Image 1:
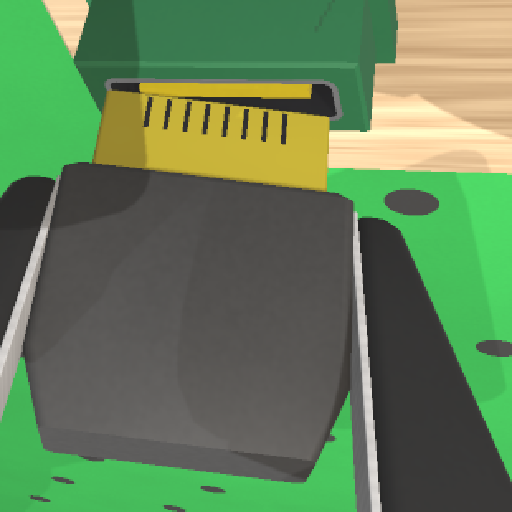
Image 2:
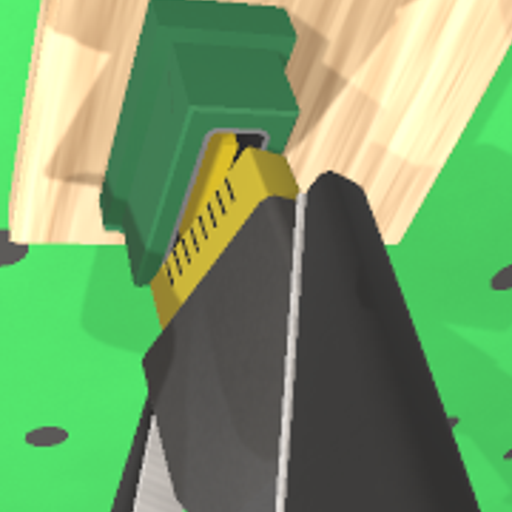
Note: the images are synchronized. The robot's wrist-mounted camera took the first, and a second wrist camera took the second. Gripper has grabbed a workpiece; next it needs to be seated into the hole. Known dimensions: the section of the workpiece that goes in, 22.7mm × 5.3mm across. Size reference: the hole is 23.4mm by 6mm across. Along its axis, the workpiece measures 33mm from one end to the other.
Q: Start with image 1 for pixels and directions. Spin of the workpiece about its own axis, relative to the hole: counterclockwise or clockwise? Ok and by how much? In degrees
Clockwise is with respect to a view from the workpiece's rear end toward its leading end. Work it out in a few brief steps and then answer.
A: Across its leading end, its midline runs from (107, 101) to (326, 128)
Matched to the hole, that would run from (112, 117) to (326, 112)
So it's rolled about 16° clockwise
Answer: 16° clockwise
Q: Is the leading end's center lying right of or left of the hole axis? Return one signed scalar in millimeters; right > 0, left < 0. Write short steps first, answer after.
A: Leading end at (216, 115), hole at (222, 99)
Gap along the axis ≈ 1.9 mm
Pushed straight in, it lands at (219, 99)
Its miss has a component of 2.3 px left
Scale that way ≈ 9.61 px/mm
Offset = 2.3 / 9.61 = 0.2 mm
Answer: -0.2
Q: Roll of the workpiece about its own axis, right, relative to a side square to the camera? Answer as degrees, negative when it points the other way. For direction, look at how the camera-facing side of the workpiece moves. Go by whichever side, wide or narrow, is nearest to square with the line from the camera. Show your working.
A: Across its leading end, its midline runs from (107, 101) to (326, 128)
Square to the camera, that would run from (107, 101) to (326, 128)
So it's rolled about 0°
Answer: 0
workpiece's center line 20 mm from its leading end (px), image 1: (193, 302)
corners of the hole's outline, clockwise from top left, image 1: (108, 81), (330, 83), (337, 117), (124, 113)
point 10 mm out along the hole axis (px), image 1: (206, 184)
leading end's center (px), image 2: (214, 223)
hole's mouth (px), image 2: (211, 208)
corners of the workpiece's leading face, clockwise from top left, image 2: (246, 144), (287, 155), (187, 290), (148, 283)
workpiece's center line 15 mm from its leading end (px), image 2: (250, 329)
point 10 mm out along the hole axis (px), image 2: (230, 278)
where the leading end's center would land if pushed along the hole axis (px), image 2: (210, 209)
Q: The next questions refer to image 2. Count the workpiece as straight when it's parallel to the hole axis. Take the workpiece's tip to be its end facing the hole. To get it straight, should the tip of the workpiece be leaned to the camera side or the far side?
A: Lean it 2° to the camera side.
